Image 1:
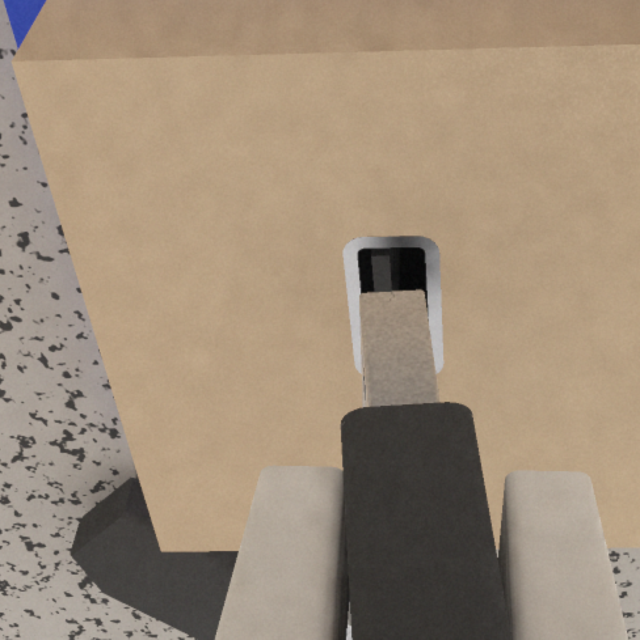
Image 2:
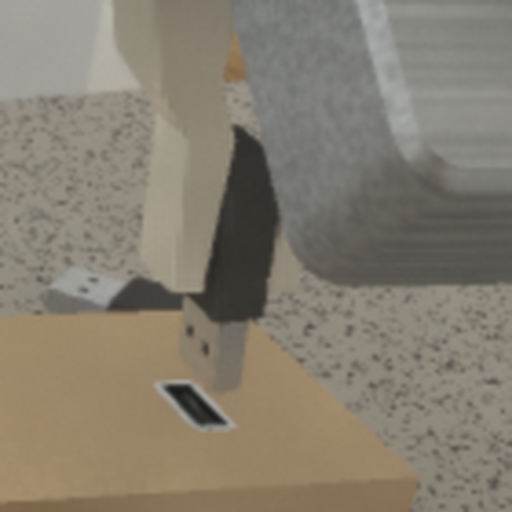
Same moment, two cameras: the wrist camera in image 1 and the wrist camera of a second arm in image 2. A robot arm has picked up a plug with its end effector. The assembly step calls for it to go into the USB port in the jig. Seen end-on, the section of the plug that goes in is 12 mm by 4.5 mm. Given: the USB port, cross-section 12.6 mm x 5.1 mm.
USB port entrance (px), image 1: (395, 310)
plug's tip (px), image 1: (392, 352)
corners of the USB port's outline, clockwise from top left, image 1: (356, 247), (425, 246), (430, 367), (368, 368)
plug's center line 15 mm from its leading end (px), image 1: (410, 519)
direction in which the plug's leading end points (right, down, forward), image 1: [-0.09, -0.64, 0.76]
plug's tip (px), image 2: (208, 372)
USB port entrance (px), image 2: (194, 405)
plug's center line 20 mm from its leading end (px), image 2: (223, 247)
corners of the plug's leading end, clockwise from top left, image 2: (176, 355), (205, 351), (240, 391), (211, 394)
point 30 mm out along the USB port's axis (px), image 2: (238, 217)
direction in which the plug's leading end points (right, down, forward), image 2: [0.00, 0.88, 0.47]
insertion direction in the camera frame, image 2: [-0.11, 0.89, 0.44]
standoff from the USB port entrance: 6.3 mm
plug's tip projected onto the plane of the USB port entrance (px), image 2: (199, 411)
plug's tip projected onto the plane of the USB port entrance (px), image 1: (395, 294)
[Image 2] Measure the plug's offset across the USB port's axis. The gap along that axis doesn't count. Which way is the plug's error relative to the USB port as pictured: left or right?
Right
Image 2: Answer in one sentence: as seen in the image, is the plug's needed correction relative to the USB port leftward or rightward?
Its needed correction is leftward.
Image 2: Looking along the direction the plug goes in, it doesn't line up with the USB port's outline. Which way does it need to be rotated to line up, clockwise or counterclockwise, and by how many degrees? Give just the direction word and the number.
counterclockwise 3
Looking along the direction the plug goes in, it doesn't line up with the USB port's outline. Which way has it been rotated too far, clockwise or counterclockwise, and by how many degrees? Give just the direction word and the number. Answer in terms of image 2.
clockwise 3
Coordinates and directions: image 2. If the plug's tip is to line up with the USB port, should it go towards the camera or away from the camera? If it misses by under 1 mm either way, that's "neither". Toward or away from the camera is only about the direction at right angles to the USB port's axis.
away
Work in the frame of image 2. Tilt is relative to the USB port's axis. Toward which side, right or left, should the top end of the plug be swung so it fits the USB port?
right
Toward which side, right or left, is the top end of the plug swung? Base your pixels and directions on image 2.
left
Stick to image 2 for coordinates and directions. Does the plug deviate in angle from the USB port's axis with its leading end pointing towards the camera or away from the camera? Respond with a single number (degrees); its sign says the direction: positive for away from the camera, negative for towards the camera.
3
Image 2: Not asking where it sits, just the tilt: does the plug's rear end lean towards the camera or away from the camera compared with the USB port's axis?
towards
